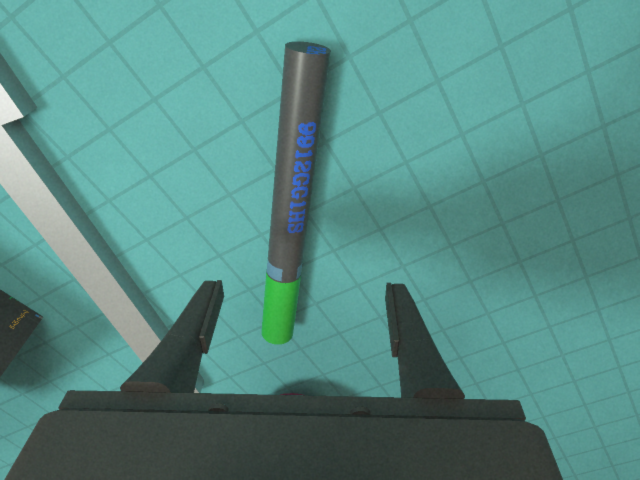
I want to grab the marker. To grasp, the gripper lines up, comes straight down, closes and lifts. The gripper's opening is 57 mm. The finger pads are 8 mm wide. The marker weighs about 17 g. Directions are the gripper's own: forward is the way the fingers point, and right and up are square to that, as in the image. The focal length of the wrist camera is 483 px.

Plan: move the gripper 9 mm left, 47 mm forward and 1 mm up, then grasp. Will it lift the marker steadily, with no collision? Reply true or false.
true

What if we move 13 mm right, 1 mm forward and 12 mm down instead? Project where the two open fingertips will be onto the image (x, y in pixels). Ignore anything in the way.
(263, 310) and (419, 313)

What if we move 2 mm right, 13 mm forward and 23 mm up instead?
(229, 212) and (394, 214)

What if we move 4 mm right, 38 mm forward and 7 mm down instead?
(252, 242) and (386, 244)

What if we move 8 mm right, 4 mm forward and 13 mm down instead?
(250, 308) and (403, 311)
